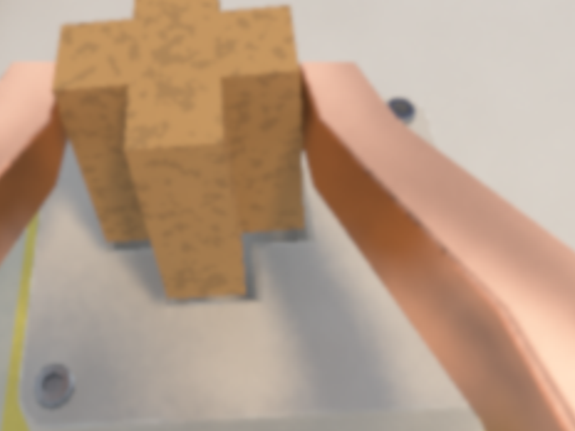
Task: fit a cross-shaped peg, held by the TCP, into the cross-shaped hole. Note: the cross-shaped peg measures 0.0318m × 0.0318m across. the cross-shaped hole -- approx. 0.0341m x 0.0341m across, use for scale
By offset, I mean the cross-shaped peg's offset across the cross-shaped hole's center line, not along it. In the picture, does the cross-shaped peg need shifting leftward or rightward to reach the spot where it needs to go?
It needs shifting rightward.
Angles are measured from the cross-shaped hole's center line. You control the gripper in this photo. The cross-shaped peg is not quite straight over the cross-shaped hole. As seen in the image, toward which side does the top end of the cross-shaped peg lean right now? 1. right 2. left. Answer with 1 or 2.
2
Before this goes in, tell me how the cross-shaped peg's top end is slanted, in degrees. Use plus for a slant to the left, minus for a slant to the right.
+5.3°
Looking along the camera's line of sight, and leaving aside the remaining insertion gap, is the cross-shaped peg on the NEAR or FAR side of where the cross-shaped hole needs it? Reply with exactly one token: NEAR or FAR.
NEAR
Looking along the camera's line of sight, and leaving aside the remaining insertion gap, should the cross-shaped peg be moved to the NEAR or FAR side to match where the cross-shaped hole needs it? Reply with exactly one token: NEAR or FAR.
FAR
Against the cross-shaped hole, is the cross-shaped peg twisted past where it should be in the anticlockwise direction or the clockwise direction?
clockwise
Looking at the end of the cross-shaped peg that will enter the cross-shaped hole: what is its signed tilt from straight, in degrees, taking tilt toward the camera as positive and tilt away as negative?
-1.8°
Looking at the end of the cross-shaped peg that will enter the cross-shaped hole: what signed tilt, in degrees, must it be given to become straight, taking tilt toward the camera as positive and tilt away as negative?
1.8°
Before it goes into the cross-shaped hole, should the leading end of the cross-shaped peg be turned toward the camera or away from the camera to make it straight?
toward
